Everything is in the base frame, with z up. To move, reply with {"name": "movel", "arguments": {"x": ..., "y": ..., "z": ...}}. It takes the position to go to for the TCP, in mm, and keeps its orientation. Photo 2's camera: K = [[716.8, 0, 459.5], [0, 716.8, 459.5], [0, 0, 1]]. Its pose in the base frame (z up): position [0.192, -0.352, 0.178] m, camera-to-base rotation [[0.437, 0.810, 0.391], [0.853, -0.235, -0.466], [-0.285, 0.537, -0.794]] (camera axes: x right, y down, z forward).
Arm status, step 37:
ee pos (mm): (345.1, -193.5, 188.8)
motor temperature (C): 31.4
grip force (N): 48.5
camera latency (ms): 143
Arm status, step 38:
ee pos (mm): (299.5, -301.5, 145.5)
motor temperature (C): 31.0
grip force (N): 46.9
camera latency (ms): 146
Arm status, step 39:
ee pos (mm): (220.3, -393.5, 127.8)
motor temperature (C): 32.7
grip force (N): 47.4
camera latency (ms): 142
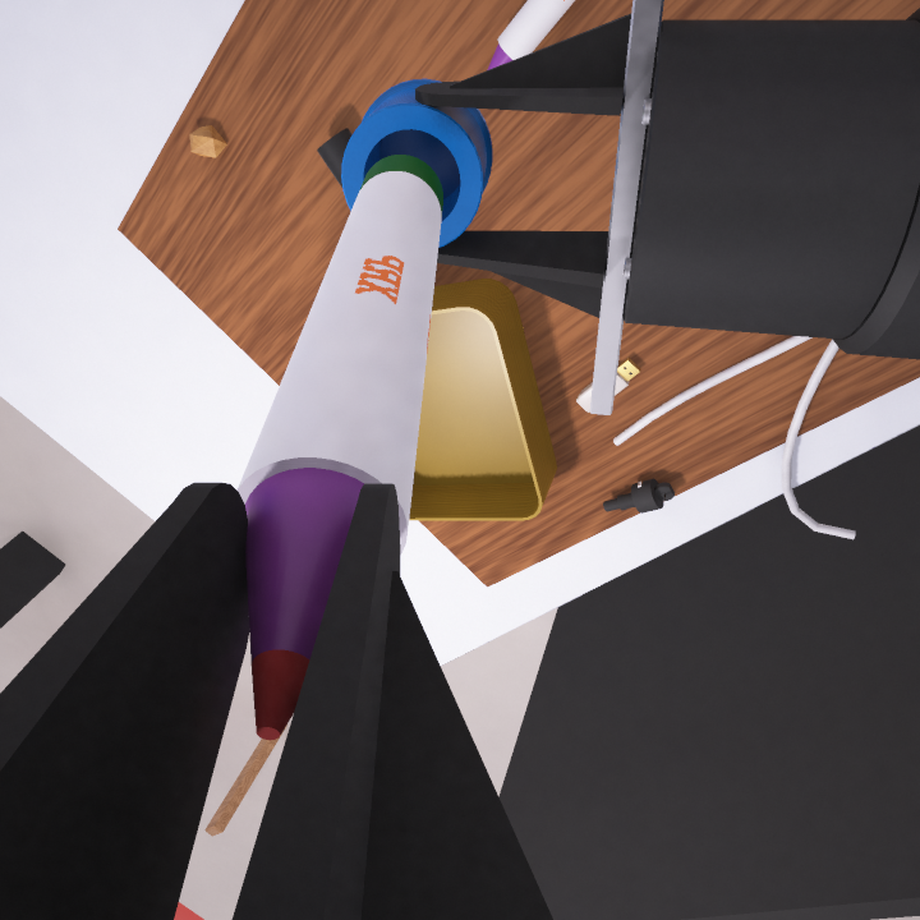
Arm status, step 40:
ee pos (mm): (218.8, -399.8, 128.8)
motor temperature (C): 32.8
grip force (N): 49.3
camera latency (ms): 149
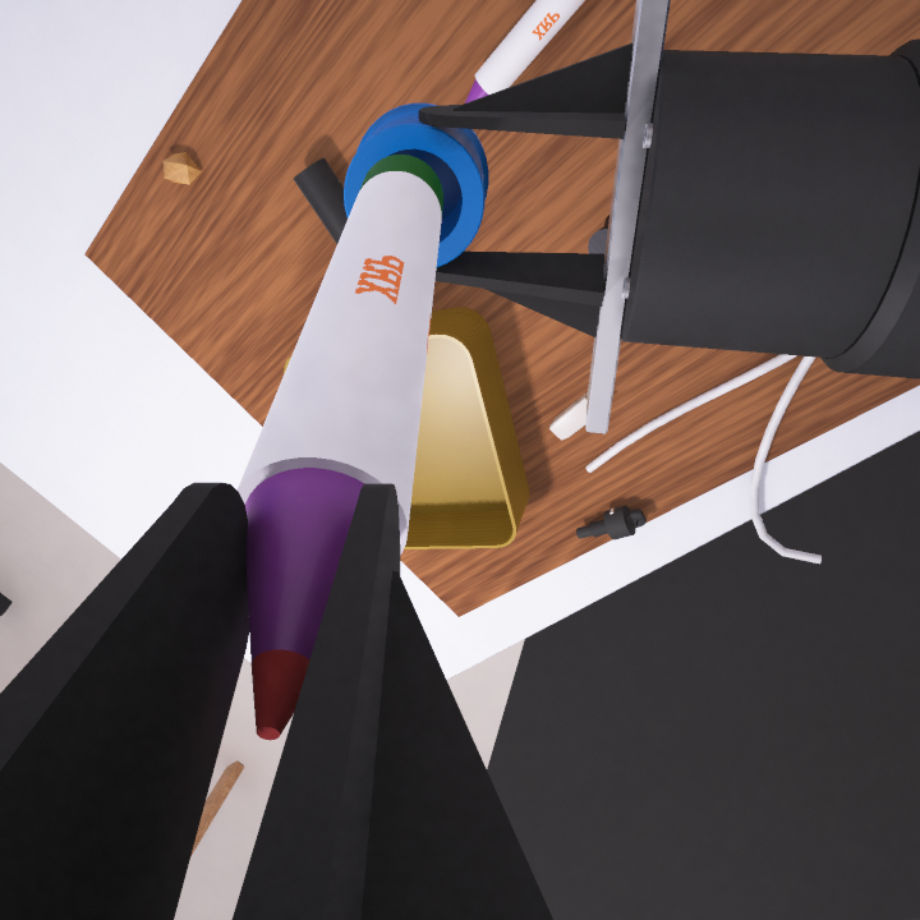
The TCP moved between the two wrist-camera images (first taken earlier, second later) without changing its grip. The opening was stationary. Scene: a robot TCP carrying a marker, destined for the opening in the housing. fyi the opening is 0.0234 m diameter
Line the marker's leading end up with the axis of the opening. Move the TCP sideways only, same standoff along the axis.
{"name": "movel", "arguments": {"x": 222.6, "y": -399.9, "z": 128.5}}
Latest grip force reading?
49.3 N
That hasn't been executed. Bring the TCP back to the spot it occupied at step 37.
{"name": "movel", "arguments": {"x": 345.1, "y": -193.5, "z": 188.8}}
